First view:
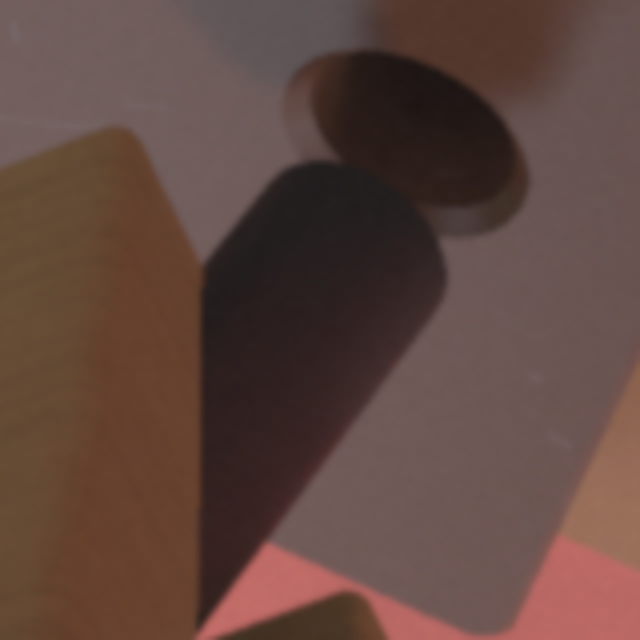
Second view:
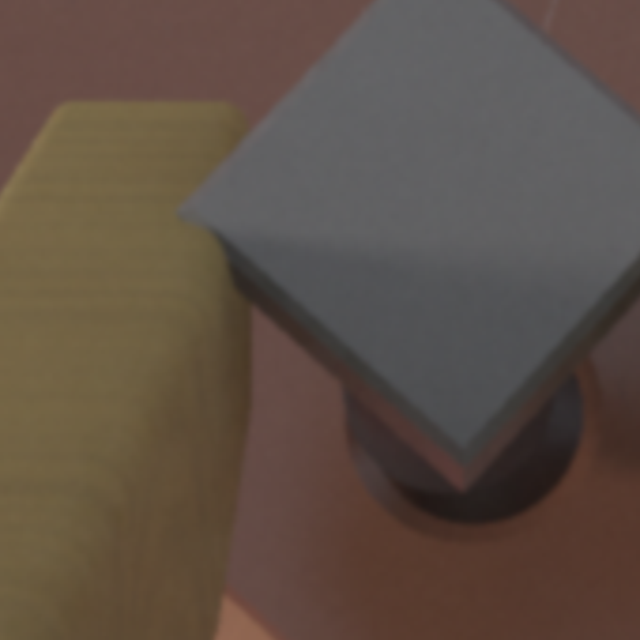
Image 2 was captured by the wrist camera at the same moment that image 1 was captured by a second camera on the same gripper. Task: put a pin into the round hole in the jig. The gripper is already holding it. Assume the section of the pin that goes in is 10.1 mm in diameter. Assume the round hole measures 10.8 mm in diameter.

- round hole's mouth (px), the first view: [404, 145]
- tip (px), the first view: [352, 247]
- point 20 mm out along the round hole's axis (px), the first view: [248, 450]
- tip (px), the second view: [448, 387]
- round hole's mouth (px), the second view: [472, 413]
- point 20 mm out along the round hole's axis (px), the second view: [396, 333]
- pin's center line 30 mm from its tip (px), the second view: [449, 241]
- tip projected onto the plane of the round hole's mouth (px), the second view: [473, 413]
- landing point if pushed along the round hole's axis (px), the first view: [404, 145]
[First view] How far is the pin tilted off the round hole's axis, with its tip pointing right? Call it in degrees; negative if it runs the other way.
8
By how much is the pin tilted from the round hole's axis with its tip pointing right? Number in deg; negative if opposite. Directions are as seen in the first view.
8
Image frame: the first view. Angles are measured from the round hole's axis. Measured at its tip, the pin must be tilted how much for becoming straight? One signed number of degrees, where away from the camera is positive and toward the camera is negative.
-7°
